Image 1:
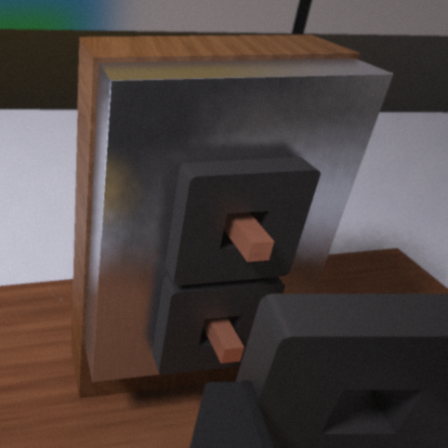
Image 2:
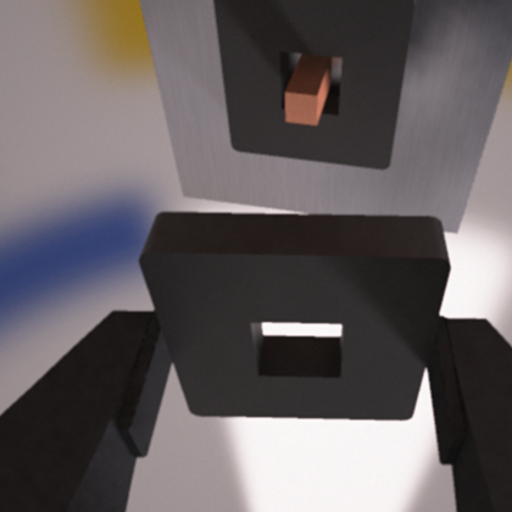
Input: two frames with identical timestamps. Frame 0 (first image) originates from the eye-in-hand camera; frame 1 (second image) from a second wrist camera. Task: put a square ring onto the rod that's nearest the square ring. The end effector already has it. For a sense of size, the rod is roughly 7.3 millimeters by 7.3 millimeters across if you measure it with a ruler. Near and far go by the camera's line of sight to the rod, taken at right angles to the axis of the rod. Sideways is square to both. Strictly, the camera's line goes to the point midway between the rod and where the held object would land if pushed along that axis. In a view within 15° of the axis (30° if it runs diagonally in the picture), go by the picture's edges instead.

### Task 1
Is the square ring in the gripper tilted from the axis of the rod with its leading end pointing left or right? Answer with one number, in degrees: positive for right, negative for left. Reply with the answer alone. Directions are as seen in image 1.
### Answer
9

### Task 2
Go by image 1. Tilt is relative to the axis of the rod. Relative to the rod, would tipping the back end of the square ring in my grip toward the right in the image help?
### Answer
Yes

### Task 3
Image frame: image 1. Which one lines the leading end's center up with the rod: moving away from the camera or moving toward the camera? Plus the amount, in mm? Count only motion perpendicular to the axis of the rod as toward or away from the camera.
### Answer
13.7 mm away

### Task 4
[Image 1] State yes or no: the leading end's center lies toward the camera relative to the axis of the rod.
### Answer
yes

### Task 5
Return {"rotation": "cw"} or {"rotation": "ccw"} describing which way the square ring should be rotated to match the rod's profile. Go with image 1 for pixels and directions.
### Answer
{"rotation": "cw"}

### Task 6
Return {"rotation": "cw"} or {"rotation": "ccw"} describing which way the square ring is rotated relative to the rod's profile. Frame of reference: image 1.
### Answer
{"rotation": "ccw"}

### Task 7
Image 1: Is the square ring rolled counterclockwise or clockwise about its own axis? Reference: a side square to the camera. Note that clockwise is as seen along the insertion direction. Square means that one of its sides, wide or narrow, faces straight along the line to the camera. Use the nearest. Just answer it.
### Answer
clockwise

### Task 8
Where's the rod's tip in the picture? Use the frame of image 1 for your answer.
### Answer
(260, 251)

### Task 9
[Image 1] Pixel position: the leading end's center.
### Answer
(345, 367)

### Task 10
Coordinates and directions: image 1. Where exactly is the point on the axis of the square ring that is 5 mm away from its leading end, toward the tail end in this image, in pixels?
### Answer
(358, 390)

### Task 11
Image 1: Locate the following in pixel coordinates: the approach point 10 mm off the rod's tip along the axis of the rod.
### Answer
(277, 273)

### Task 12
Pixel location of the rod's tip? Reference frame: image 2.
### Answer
(301, 109)

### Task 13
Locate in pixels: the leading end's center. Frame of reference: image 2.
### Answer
(301, 309)

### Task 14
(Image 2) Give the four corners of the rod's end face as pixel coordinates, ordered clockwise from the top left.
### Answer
(285, 92), (317, 95), (316, 125), (285, 121)

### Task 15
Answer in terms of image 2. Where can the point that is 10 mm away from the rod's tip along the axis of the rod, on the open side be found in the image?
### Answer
(292, 133)

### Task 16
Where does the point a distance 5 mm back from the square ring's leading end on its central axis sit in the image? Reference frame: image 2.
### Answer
(299, 331)

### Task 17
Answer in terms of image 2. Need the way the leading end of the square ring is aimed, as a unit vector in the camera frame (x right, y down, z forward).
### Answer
[0.02, -0.72, 0.69]

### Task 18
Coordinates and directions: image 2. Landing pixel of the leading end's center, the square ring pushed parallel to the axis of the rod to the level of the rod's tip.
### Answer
(341, 151)

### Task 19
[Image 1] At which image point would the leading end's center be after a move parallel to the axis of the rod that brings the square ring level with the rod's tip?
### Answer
(237, 227)
